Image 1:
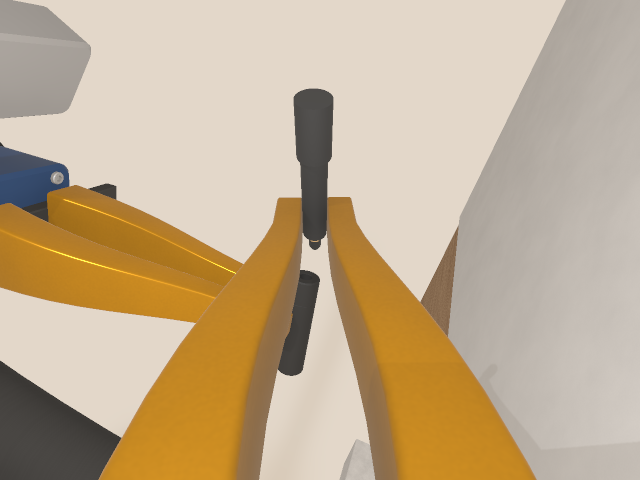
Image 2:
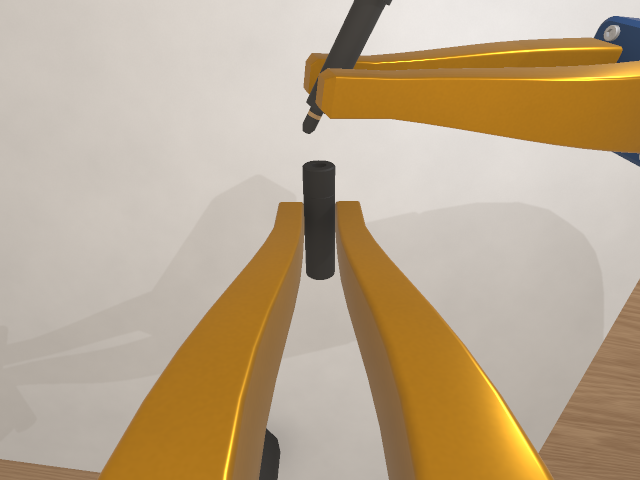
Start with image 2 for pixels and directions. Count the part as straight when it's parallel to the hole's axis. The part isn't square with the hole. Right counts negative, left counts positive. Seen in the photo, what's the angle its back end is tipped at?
-27.7°
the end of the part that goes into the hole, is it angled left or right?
left
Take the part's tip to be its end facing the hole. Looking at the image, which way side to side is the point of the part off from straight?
Left
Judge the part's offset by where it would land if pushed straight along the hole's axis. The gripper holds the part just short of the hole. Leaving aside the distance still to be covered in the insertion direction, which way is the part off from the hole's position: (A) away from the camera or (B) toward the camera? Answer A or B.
A
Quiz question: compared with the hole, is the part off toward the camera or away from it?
Away from it
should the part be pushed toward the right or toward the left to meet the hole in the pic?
toward the right
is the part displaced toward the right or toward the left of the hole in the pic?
toward the left
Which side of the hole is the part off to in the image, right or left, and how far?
Left, 3 mm
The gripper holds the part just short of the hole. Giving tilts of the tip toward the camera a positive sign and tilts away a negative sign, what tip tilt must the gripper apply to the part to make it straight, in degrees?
+2.0°
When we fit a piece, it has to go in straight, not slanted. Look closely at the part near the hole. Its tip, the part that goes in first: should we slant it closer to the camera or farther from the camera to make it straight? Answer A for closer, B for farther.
A
